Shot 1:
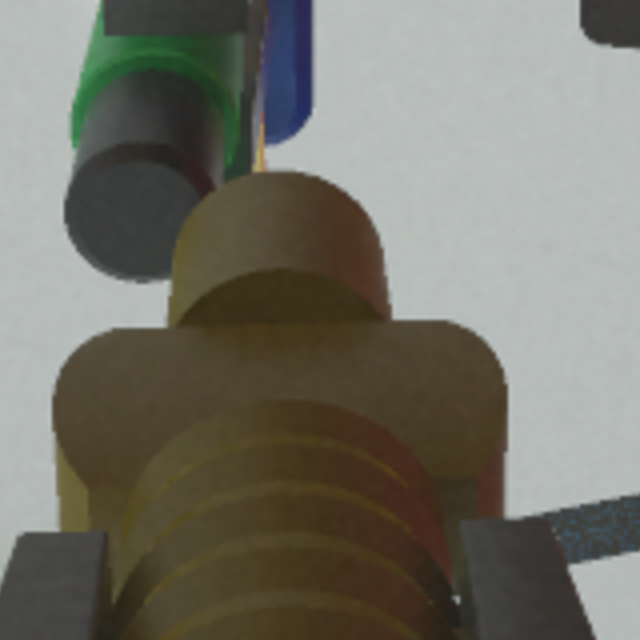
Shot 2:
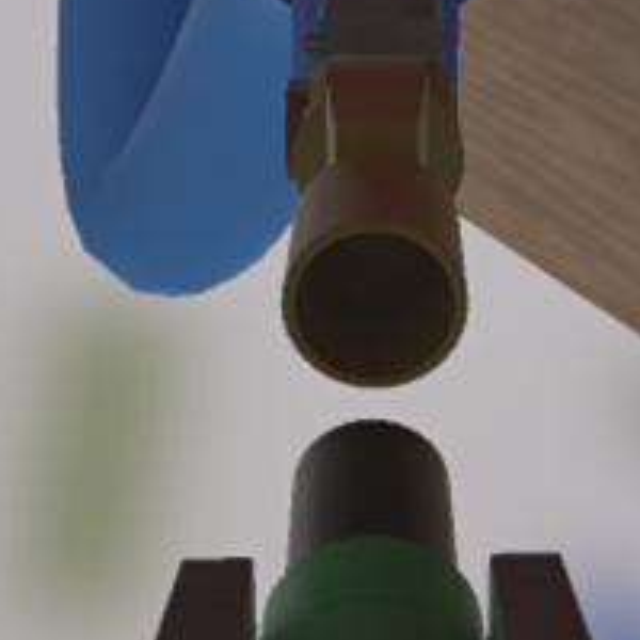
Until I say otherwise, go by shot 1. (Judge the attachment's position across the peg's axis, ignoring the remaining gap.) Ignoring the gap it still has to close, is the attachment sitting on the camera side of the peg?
Yes

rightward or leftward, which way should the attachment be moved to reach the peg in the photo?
leftward

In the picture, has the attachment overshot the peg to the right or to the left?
It has overshot to the right.

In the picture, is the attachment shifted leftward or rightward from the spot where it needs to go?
It's shifted rightward.
